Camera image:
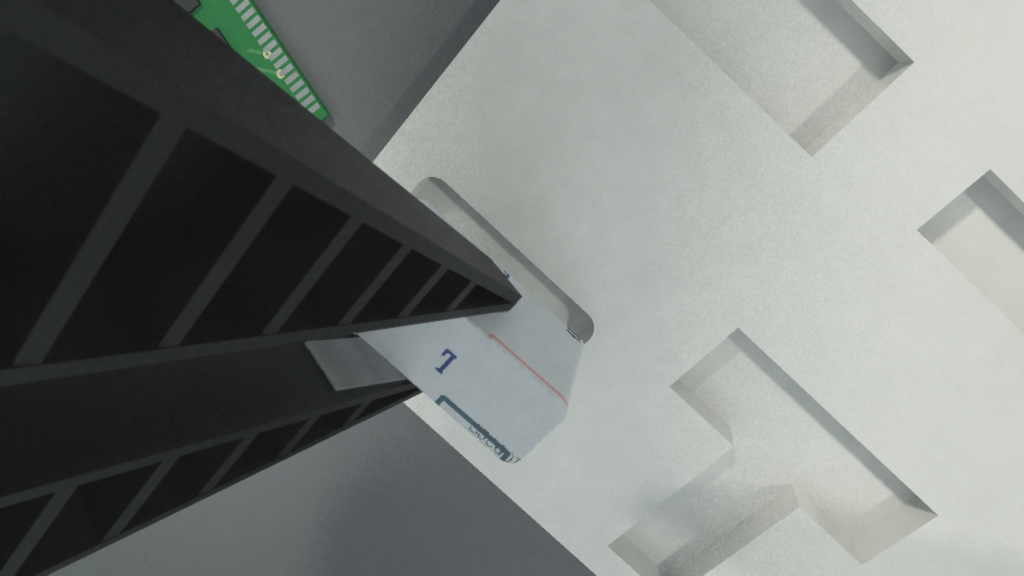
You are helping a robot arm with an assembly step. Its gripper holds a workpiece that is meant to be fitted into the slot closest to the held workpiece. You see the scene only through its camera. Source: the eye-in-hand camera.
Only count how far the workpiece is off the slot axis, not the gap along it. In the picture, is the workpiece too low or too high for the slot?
It's too low in the picture.

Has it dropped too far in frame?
Yes
